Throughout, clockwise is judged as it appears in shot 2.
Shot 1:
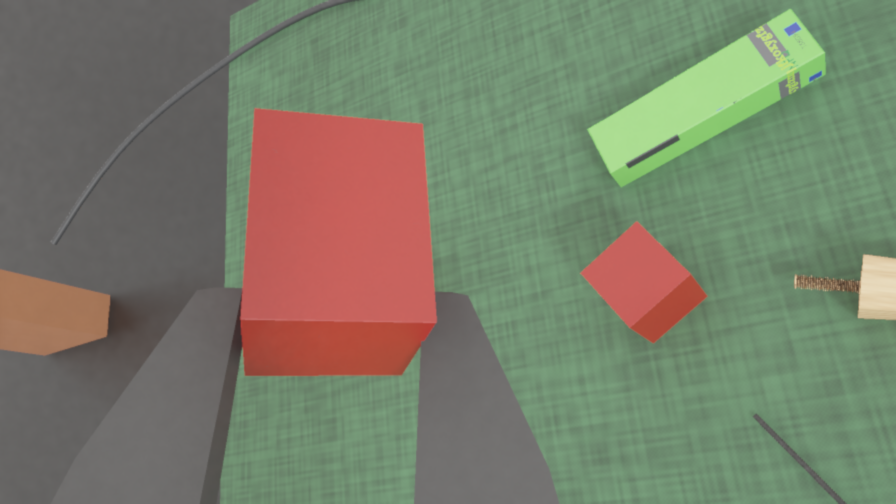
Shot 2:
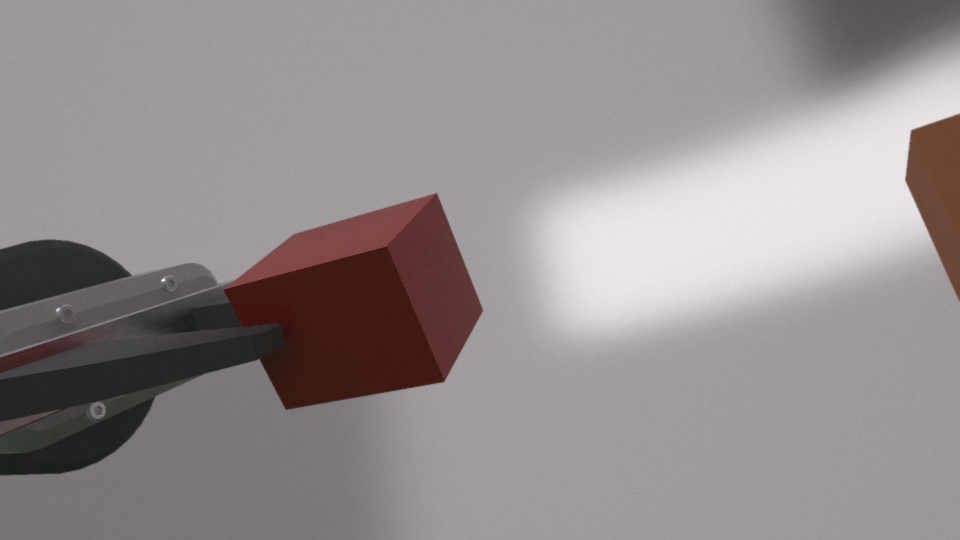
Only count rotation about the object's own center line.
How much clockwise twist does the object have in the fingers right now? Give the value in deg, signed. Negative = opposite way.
-14
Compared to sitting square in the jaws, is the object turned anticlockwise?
yes
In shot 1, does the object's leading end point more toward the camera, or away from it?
away
